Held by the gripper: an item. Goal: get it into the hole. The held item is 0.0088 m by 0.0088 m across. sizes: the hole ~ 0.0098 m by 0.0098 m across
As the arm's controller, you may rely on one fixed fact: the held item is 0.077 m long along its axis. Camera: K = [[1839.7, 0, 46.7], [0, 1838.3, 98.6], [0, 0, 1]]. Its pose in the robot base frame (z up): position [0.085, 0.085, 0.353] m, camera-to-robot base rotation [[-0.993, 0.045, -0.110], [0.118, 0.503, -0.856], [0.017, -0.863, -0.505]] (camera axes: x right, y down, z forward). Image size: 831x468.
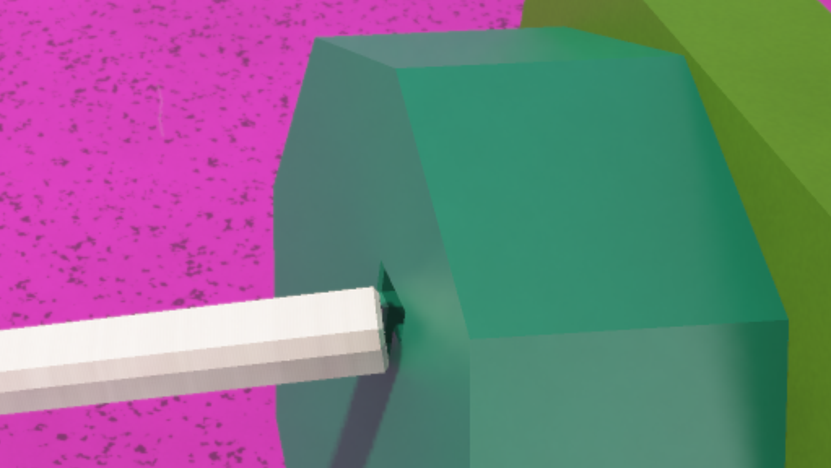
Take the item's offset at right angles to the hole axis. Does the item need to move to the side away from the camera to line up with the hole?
Yes
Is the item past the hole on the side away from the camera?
No
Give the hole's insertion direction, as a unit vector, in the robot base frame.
[-1.00, 0.00, 0.00]
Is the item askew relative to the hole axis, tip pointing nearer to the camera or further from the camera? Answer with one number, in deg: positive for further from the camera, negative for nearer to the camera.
-17.0
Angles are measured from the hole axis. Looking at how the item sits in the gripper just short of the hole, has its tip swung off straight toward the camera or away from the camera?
Its tip has swung 17.0° toward the camera.
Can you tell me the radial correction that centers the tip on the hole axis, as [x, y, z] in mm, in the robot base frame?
[0.0, -2.6, 0.3]
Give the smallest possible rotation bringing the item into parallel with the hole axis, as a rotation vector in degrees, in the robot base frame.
[0, -13, 11]
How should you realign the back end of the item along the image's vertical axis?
Tilt it up
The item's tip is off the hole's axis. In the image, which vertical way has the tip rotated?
Up
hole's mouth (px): (387, 320)
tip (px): (384, 336)
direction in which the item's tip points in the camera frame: [0.97, -0.14, -0.18]
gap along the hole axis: 1.1 mm
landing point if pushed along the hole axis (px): (393, 335)
